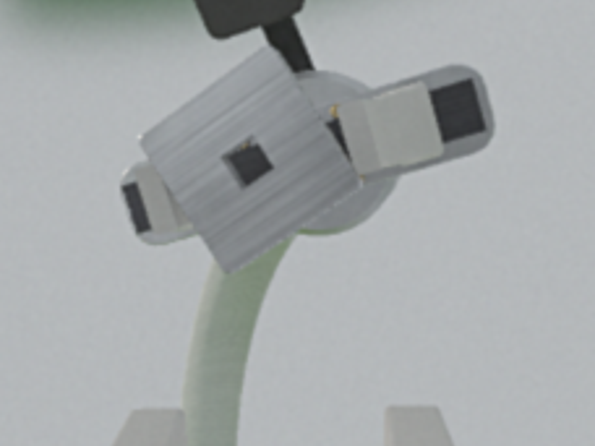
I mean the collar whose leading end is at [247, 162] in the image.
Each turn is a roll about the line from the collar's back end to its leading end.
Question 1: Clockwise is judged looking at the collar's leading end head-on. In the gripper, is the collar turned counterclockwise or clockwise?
Counterclockwise
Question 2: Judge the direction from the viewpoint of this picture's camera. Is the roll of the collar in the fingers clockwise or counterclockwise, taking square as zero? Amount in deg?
17° counterclockwise
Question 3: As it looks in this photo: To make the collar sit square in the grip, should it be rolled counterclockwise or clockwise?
Clockwise
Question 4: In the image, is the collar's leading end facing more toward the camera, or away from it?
Toward
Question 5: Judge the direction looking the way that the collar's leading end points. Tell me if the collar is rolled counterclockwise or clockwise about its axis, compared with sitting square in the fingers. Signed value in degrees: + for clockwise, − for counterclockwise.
17
